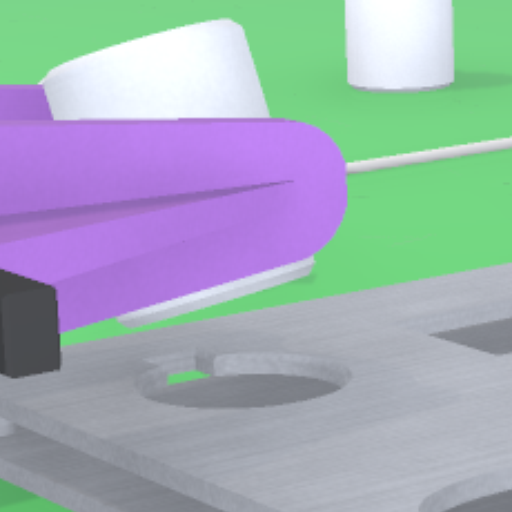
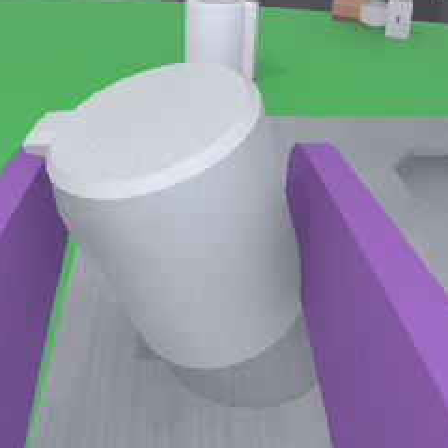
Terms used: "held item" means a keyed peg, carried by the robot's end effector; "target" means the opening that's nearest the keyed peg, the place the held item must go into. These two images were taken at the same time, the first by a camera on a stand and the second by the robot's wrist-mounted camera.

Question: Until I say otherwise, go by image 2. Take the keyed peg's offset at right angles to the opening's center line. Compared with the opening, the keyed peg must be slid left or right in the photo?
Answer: Right
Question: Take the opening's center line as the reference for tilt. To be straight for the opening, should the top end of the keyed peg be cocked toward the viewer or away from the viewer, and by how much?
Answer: Away from the viewer, 9.1°
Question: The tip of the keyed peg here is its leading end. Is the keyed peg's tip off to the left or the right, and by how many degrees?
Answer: The right, 16.2°
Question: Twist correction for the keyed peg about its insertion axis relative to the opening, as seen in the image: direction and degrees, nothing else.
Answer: counterclockwise 20.3°
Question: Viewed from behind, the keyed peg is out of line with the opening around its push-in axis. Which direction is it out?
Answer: Clockwise
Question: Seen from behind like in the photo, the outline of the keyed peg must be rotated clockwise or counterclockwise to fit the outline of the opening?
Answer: counterclockwise
